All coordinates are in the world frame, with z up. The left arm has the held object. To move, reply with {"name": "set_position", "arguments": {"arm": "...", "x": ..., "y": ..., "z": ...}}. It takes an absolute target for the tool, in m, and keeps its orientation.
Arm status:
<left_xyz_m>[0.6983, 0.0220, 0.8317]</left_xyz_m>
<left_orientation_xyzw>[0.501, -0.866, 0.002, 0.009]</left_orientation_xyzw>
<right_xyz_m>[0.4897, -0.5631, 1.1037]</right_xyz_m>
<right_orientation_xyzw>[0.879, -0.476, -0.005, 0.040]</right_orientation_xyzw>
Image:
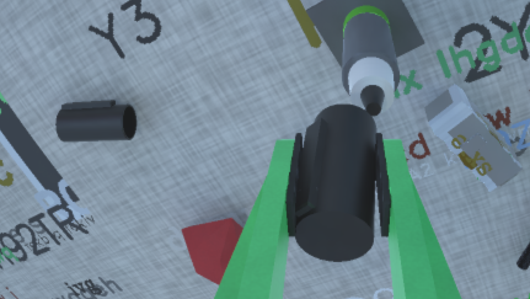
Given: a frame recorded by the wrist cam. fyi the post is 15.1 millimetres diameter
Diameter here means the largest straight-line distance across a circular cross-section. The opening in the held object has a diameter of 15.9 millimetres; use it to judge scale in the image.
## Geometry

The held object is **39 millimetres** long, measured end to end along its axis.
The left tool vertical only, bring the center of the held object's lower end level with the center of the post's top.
{"name": "set_position", "arguments": {"arm": "left", "x": 0.6983, "y": 0.0220, "z": 0.8239}}
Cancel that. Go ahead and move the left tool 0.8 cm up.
{"name": "set_position", "arguments": {"arm": "left", "x": 0.6983, "y": 0.0220, "z": 0.8397}}
